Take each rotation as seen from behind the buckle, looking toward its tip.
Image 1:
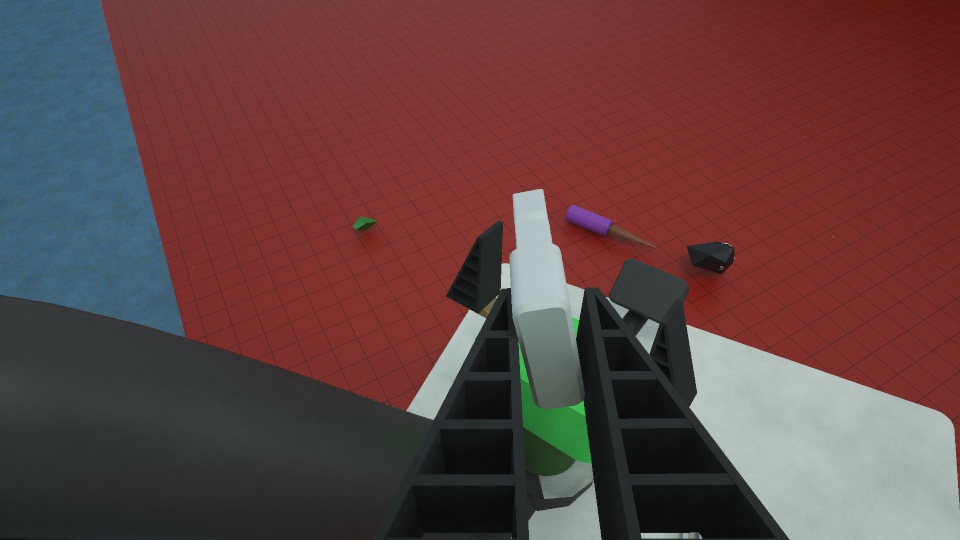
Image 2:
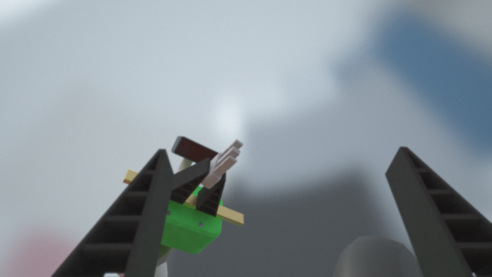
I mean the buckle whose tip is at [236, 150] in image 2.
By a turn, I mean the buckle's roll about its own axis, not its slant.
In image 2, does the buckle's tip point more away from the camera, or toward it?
Toward

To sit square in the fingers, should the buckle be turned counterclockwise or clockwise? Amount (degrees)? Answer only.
Clockwise, 11.5°

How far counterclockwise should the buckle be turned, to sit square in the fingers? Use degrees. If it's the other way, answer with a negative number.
-11.5
